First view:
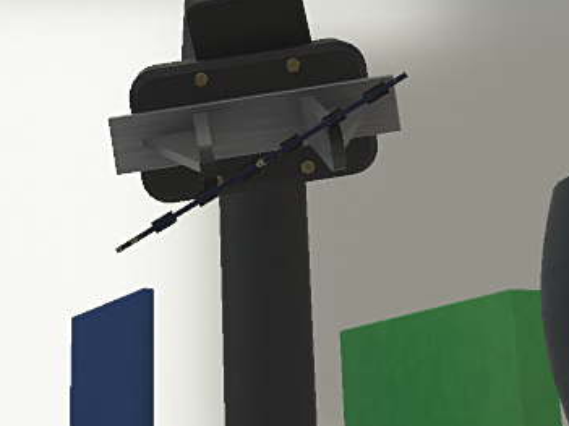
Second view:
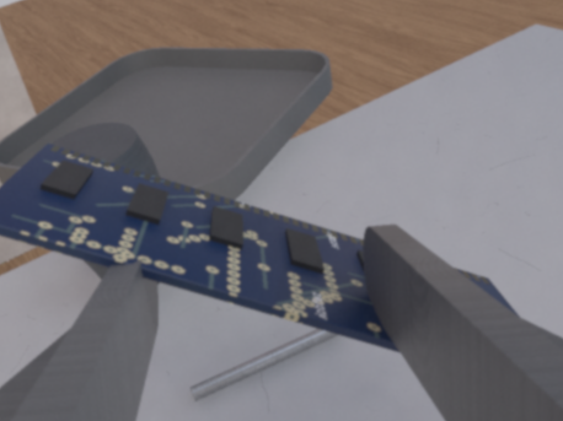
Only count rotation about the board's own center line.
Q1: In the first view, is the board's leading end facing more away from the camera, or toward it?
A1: toward
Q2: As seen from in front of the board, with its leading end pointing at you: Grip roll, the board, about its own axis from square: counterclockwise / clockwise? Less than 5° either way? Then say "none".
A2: counterclockwise
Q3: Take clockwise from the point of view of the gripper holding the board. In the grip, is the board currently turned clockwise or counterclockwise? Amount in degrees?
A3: clockwise, 22°
